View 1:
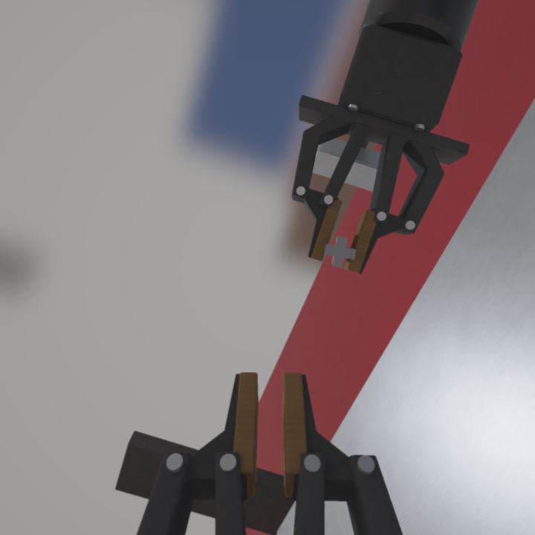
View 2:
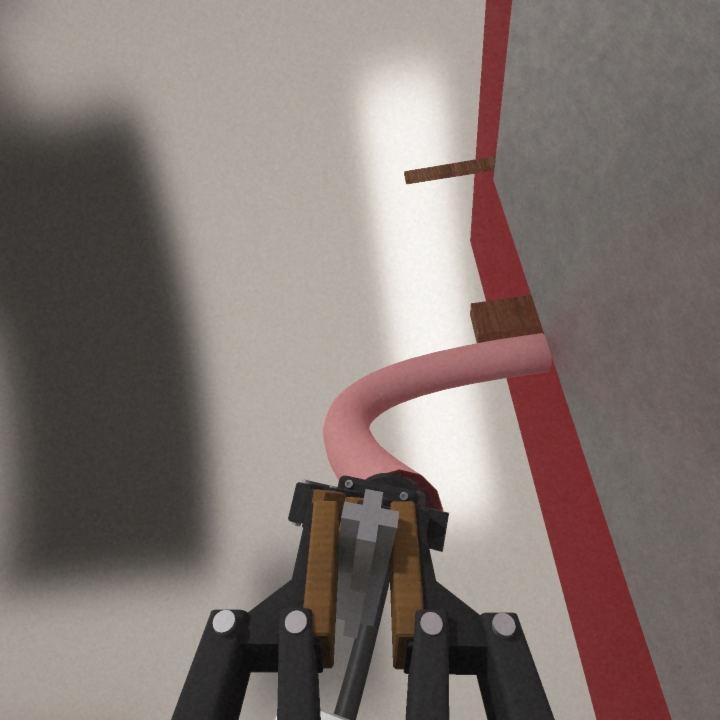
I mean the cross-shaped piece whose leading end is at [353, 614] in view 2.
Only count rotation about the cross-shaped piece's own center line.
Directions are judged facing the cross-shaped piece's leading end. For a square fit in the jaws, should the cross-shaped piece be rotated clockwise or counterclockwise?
Clockwise

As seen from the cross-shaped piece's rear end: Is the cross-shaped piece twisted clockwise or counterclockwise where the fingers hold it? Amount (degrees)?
8 deg clockwise

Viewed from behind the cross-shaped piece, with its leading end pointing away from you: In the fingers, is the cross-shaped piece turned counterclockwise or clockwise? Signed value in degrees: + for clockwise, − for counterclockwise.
+8

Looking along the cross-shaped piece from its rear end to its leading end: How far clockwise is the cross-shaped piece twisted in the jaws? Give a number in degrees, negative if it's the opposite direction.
+8
